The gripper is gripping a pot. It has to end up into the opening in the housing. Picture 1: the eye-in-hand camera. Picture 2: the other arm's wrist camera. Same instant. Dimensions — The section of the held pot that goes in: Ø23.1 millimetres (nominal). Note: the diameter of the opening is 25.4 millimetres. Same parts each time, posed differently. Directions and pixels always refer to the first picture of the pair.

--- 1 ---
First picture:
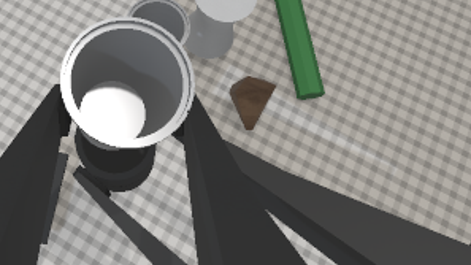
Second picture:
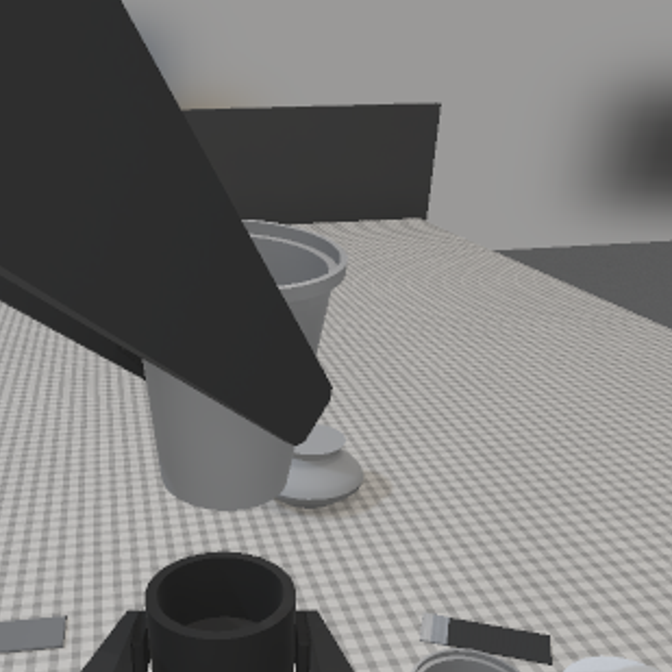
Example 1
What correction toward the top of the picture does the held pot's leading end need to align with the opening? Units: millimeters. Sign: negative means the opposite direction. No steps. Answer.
-2

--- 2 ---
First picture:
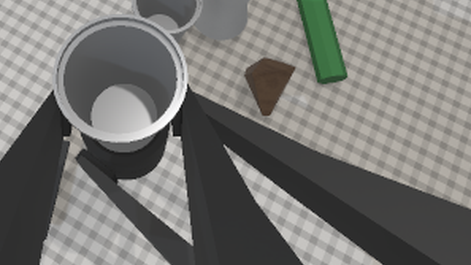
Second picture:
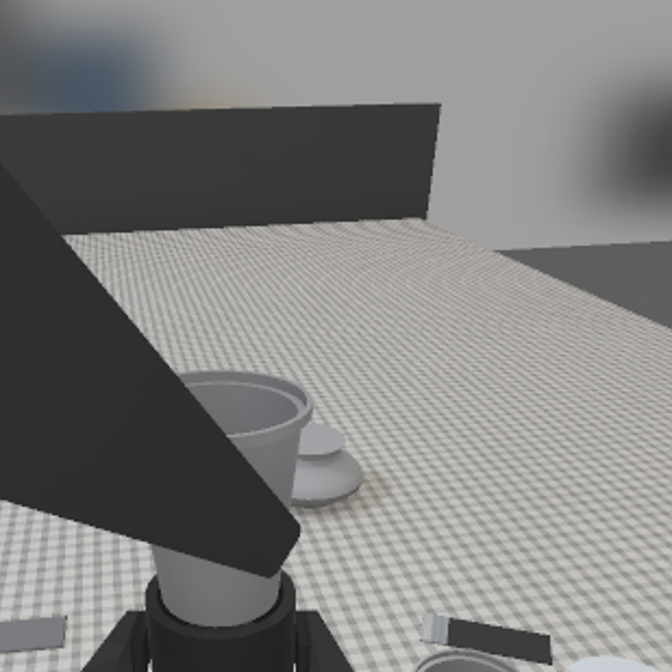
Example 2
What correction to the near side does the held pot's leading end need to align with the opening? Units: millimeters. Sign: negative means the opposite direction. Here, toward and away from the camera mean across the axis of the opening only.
0

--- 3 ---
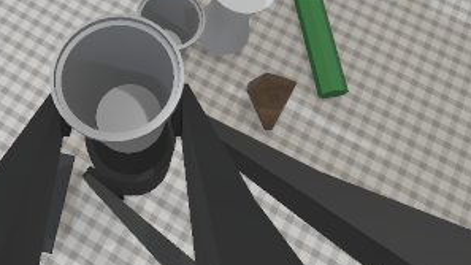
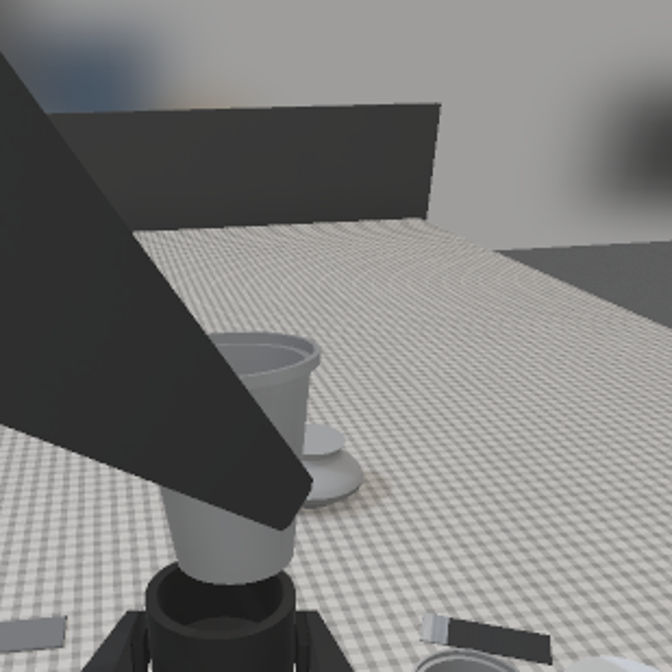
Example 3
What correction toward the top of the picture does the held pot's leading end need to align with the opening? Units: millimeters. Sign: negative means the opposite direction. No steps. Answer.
-4

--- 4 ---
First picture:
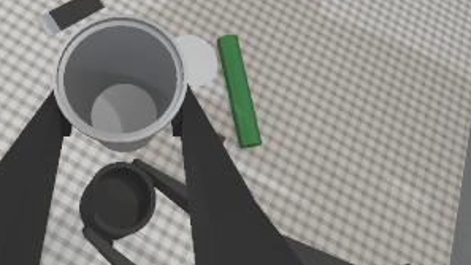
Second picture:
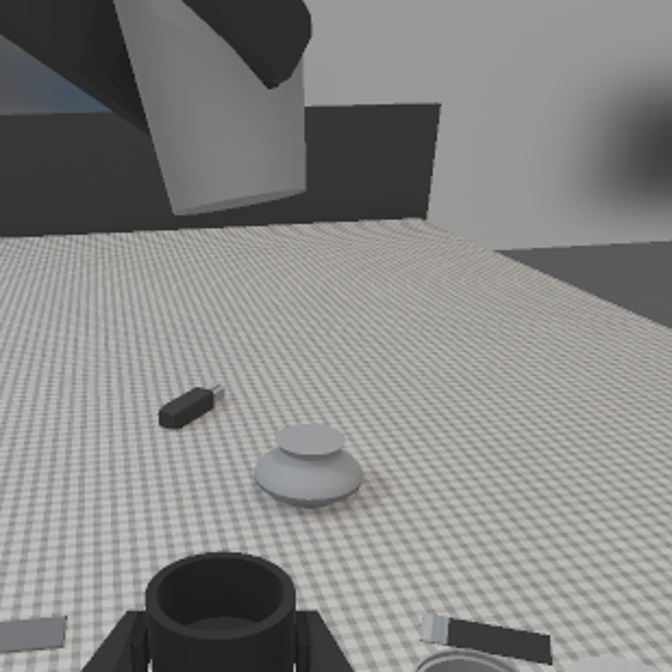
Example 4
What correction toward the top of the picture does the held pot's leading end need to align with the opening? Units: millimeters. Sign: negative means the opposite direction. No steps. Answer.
-15

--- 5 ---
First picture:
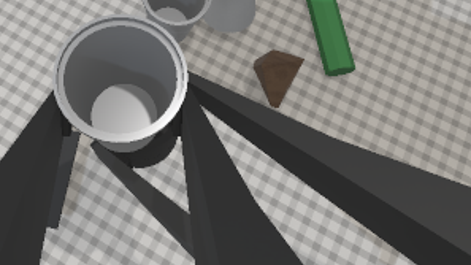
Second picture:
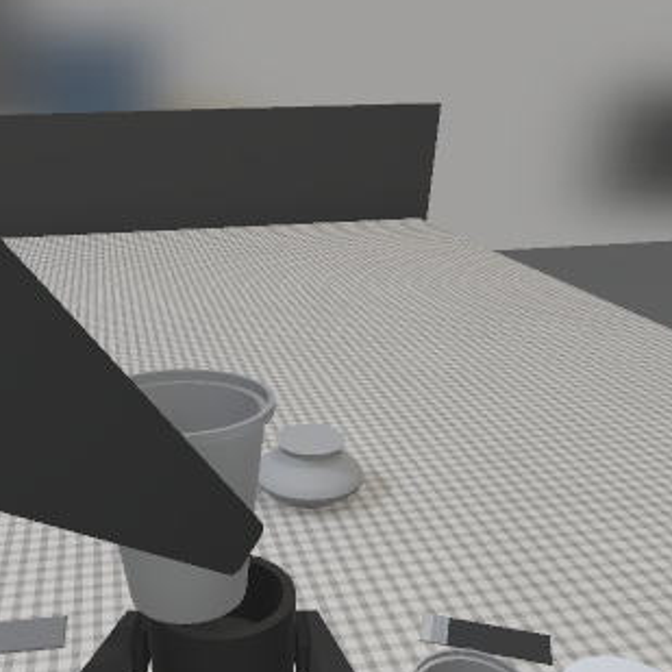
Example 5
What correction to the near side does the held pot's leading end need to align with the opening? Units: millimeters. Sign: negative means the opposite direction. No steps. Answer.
-4

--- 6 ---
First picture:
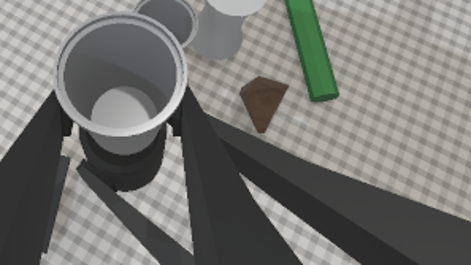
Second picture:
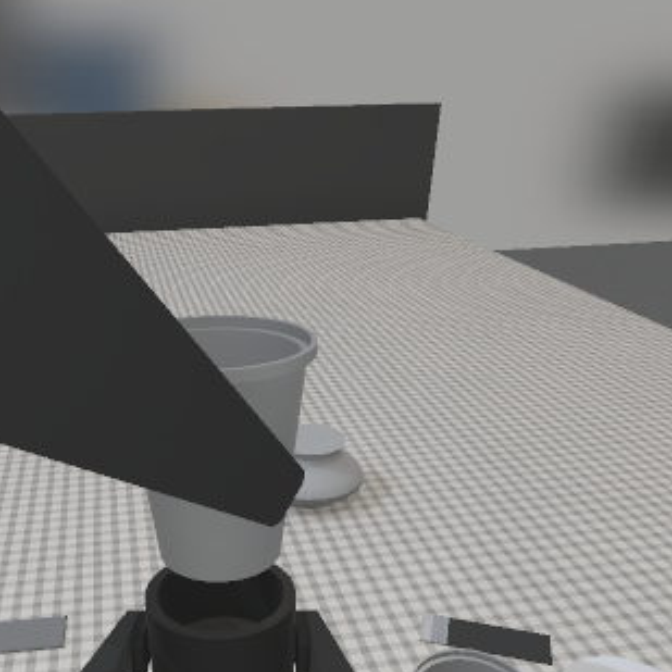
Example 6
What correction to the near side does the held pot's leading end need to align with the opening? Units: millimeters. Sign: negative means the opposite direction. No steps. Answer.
0
